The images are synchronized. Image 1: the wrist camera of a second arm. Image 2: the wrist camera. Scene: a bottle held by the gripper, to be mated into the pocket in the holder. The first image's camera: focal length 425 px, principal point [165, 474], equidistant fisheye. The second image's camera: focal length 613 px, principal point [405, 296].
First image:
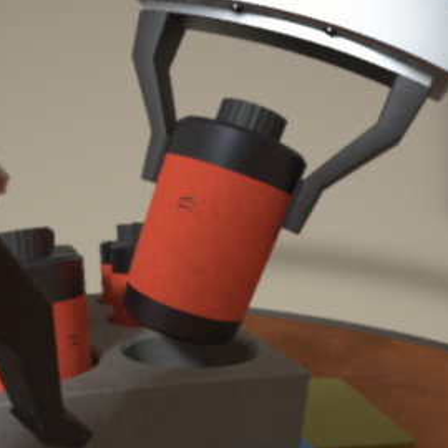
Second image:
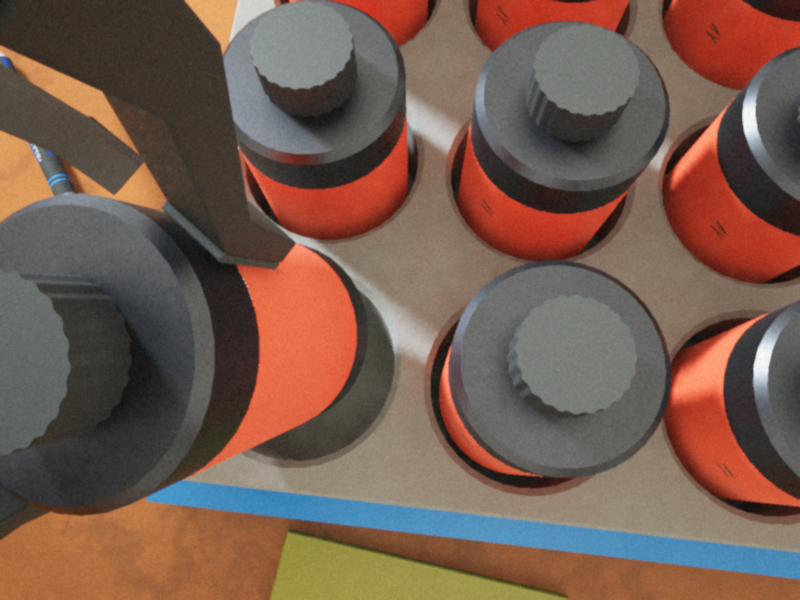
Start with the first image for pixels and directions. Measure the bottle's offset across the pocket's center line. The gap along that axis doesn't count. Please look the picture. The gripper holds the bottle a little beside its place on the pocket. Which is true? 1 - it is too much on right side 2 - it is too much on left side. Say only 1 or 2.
2
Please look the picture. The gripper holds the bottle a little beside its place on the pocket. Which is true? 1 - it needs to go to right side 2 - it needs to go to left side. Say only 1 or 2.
1
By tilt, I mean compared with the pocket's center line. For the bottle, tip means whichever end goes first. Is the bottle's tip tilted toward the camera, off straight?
No.
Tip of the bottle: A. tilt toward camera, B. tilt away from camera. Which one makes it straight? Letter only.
A
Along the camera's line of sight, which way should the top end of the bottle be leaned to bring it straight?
Away from the camera
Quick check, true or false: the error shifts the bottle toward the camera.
True
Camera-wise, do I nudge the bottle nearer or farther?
farther
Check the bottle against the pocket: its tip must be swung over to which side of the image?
Right
